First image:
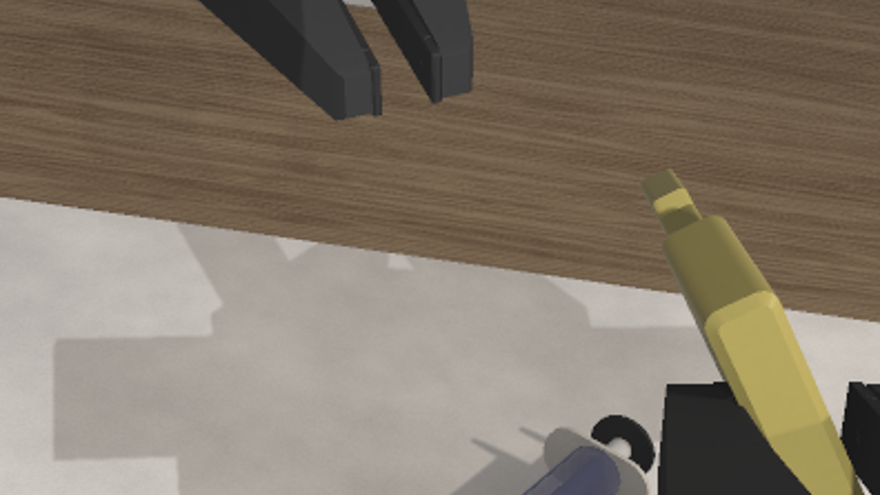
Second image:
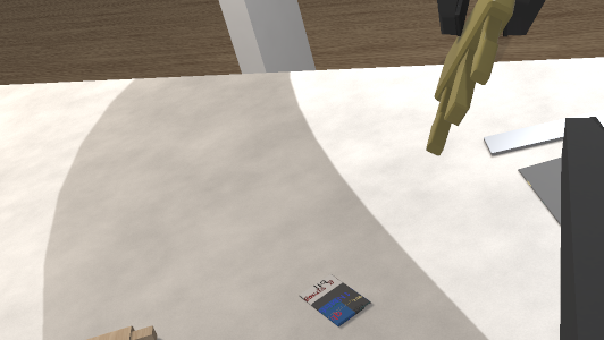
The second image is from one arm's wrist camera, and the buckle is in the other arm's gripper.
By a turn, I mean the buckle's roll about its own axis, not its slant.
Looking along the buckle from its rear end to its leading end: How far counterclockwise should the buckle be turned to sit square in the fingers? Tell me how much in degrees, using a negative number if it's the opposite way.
-29
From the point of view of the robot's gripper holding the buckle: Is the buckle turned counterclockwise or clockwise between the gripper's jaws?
Counterclockwise
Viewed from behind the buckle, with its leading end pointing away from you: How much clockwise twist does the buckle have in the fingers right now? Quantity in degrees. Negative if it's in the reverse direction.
-29
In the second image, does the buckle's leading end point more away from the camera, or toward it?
Toward
